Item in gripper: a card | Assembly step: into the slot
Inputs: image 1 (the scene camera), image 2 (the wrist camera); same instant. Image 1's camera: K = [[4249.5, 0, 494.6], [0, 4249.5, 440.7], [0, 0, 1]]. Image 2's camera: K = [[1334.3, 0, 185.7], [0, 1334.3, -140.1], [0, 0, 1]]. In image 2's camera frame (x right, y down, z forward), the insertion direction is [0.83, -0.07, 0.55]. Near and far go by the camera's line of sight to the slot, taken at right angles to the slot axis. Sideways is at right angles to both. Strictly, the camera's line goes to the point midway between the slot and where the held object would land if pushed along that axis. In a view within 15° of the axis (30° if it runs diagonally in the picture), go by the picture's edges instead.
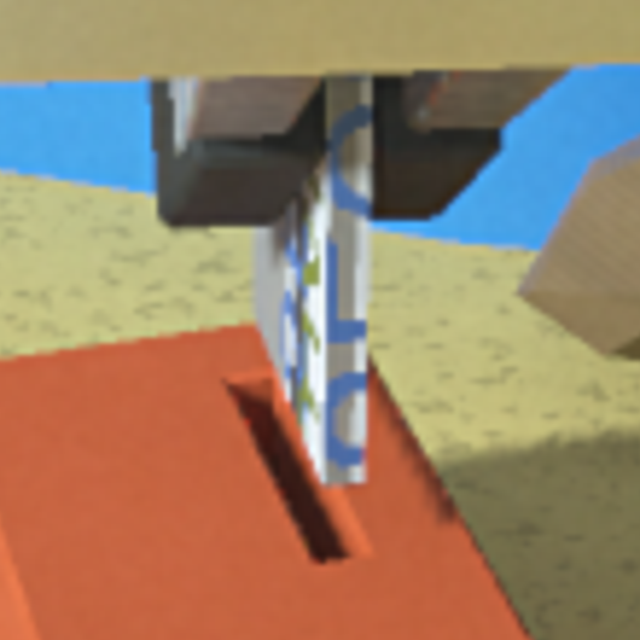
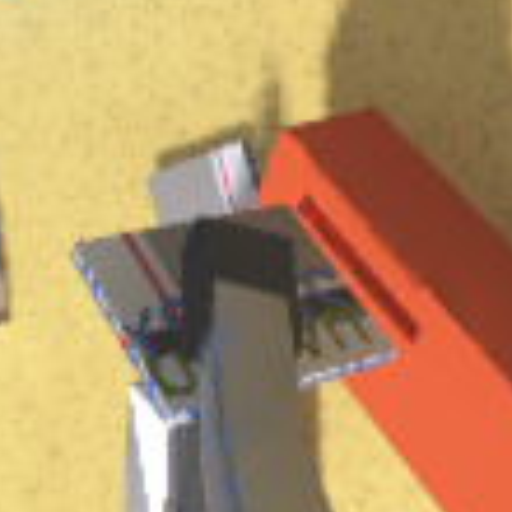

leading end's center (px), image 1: x=306, y=398
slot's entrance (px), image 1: x=294, y=460
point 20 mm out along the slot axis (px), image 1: x=267, y=110
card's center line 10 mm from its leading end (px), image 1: x=308, y=219
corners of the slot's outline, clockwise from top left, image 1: x=228, y=377, x=271, y=370, x=365, y=552, x=318, y=559
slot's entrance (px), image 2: x=353, y=262
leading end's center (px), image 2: x=337, y=278
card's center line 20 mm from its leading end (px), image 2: x=205, y=309
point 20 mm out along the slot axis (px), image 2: x=224, y=303
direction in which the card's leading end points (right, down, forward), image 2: [0.82, 0.01, 0.58]
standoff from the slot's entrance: 4.4 mm
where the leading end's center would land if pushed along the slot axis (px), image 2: x=364, y=270
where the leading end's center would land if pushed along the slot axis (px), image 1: x=311, y=473

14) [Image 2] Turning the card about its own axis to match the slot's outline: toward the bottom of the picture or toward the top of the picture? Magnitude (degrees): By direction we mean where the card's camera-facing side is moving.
up, 3 degrees

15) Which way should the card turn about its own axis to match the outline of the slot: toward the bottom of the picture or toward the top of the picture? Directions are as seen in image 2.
up

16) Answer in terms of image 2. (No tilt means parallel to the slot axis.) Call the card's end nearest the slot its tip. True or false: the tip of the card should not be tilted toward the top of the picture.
False

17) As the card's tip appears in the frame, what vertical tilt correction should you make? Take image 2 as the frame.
Tip tilted up

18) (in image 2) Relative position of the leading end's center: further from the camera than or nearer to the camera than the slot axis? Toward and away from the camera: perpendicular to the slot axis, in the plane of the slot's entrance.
nearer

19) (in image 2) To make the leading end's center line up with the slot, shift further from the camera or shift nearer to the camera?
further

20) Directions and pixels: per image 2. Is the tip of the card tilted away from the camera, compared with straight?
Yes
